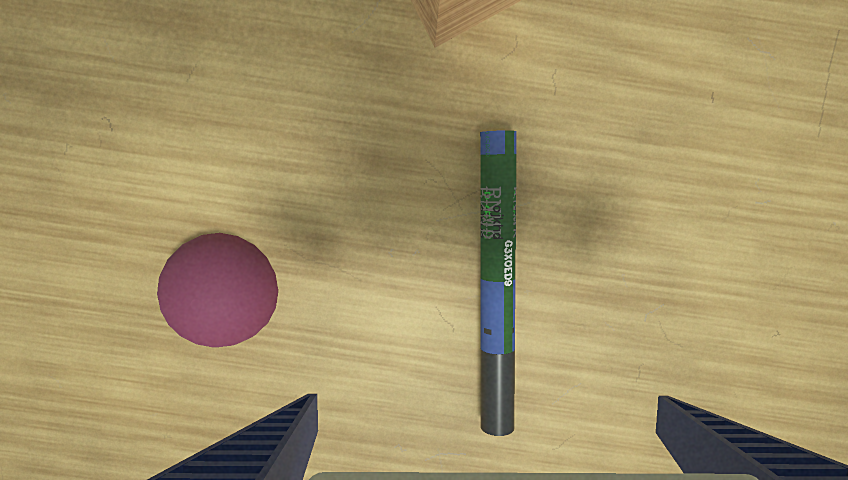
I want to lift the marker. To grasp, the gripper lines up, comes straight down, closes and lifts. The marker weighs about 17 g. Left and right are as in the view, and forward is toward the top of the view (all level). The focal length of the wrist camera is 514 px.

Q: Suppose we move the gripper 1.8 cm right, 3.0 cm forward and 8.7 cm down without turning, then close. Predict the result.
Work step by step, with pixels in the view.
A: Open fingertips: (391, 261) and (615, 263)
Their height above the table: 0.5 cm
Way in: clear.
The fingers overlap it by 1.1 cm from their tips.
Width at the pads: 1.5 cm
Once gripped, the pads press on it head-on.
Weight: about 17 g
Center of mass: (497, 286), 1.1 cm horizontally from the middle of where it's gripped
The pads can hold that.
Answer: It's held firmly, and lifts cleanly.

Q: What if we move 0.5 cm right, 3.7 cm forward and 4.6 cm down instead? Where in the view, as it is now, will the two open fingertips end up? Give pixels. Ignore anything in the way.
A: (353, 263) and (623, 265)

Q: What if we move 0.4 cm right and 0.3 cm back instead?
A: (330, 420) and (668, 422)

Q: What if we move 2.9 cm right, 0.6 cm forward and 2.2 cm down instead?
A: (412, 366) and (712, 368)

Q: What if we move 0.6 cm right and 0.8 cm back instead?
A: (337, 435) and (674, 437)

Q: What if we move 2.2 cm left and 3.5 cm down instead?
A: (278, 367) and (556, 369)

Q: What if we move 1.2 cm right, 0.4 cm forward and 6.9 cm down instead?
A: (376, 327) and (613, 328)

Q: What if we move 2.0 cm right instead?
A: (384, 412) and (723, 414)
